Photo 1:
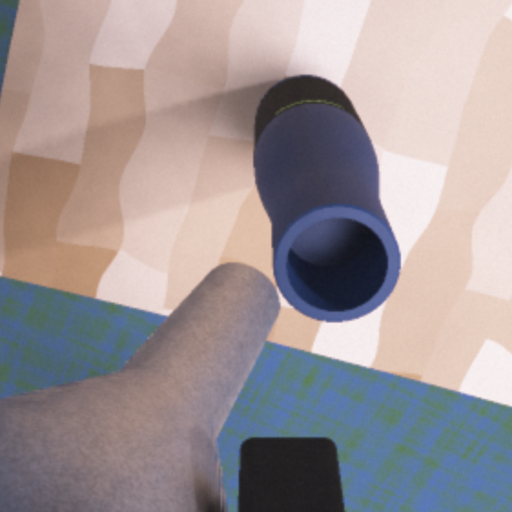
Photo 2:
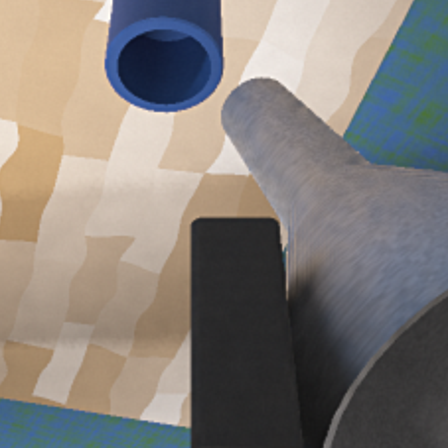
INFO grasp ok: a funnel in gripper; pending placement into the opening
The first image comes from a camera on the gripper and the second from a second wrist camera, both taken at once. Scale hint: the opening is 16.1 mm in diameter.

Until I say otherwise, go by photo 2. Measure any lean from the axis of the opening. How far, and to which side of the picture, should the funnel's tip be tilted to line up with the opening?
20° to the right
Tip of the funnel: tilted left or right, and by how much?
Left by 20°
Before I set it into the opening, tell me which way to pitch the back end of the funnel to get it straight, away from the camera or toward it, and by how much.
Away from the camera by 8°
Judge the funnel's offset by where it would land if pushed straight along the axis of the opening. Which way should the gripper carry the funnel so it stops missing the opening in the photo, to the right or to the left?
It should carry it to the left.
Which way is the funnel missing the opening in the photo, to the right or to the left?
It's missing it to the right.
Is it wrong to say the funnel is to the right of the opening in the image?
No
